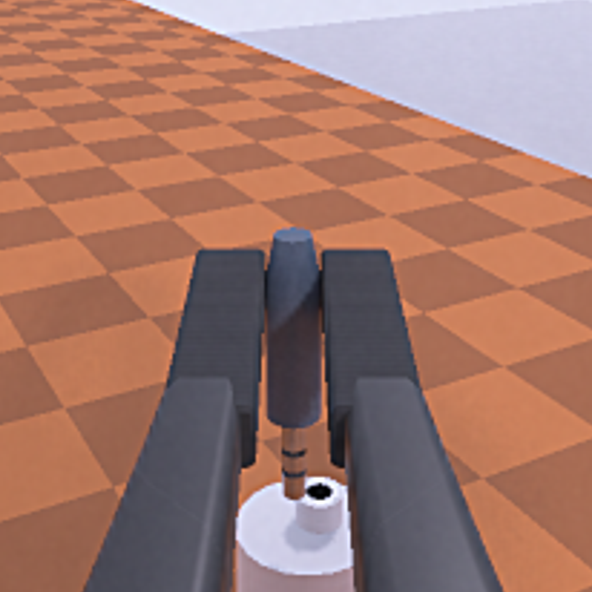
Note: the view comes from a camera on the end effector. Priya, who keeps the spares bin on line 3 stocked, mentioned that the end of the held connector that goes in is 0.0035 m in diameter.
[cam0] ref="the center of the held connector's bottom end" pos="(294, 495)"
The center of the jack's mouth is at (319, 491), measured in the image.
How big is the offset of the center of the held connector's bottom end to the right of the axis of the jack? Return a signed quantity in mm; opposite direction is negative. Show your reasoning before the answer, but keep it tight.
Leading end at (294, 495), jack at (319, 491)
Gap along the axis ≈ 3.2 mm
Pushed straight in, it lands at (294, 513)
Its miss has a component of 25.0 px to the left
Scale that way ≈ 6.63 px/mm
Offset = 25.0 / 6.63 = 3.8 mm
Final answer: -3.8
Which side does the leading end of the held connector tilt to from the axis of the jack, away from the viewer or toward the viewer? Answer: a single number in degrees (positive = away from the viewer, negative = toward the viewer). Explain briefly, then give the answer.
If it were straight, the held connector would be seen about 53° from end-on
It's seen about 53° from end-on
Its top leans 53 - 53 = 0°
Final answer: 0
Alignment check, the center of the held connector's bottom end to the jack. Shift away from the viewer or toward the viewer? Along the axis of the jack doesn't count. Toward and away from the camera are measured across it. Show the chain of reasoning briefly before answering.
Leading end at (294, 495), jack at (319, 491)
Gap along the axis ≈ 3.2 mm
Pushed straight in, it lands at (294, 513)
Its miss has a component of 22.3 px toward the viewer
Scale that way ≈ 4.17 px/mm
Offset = 22.3 / 4.17 = 5.3 mm
Final answer: away
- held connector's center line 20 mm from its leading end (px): (293, 376)
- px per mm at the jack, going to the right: 6.5
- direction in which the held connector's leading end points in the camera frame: [0.01, 0.94, 0.35]
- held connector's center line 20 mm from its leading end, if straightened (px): (294, 376)
